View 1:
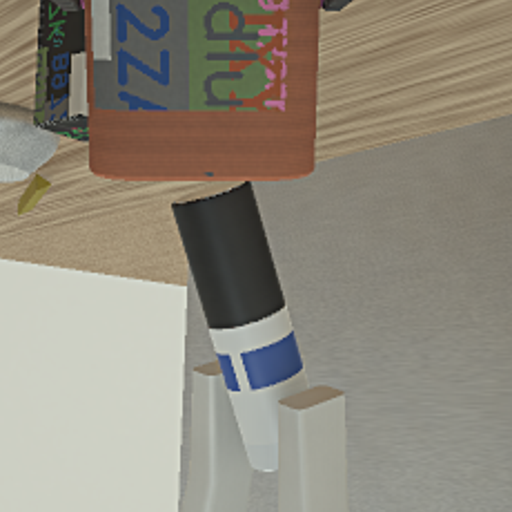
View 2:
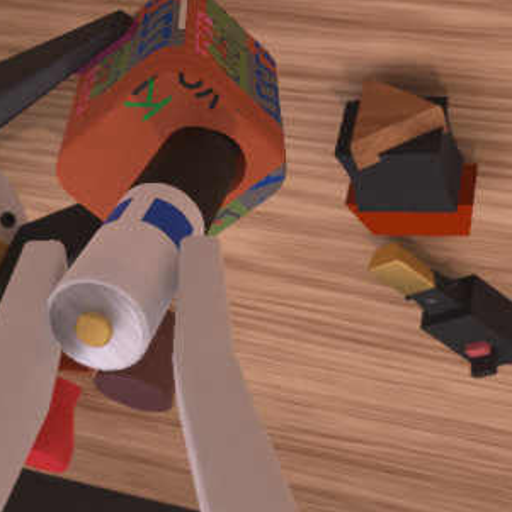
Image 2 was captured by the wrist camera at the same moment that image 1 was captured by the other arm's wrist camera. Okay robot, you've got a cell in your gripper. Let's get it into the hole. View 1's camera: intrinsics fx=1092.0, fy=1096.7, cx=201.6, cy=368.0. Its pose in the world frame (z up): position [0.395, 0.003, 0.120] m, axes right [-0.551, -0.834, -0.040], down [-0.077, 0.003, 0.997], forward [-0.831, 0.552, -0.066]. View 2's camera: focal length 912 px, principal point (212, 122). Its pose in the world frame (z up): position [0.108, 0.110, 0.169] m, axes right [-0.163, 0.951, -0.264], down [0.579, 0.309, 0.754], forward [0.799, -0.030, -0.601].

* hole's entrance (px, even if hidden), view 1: (186, 157)
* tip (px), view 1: (209, 191)
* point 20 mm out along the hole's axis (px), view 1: (187, 275)
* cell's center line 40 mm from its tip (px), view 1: (273, 405)
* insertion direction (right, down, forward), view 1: [0.00, -0.94, -0.33]
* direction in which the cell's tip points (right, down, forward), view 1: [-0.29, -0.92, -0.26]
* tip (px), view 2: (198, 162)
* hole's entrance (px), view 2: (201, 165)
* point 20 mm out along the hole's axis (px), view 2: (198, 236)
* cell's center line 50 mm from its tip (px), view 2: (95, 326)
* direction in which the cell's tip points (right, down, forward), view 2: [0.25, -0.38, 0.89]
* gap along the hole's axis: 6.1 mm
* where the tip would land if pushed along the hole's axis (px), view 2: (199, 142)
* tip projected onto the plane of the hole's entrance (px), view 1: (210, 154)

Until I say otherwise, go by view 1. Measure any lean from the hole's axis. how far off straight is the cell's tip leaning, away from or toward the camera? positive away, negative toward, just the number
+3°

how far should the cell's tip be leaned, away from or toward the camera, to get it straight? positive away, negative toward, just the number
-3°

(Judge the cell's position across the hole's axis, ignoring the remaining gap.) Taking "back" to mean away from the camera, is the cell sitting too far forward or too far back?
too far back

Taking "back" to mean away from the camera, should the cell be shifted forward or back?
forward

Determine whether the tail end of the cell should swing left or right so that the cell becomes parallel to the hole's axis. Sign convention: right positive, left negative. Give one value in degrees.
-17

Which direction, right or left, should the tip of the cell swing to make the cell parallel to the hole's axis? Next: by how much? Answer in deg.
right, 17 deg

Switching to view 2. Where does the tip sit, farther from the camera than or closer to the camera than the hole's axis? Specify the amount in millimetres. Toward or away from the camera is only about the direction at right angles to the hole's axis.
closer, 5.2 mm

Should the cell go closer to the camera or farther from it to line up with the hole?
Farther
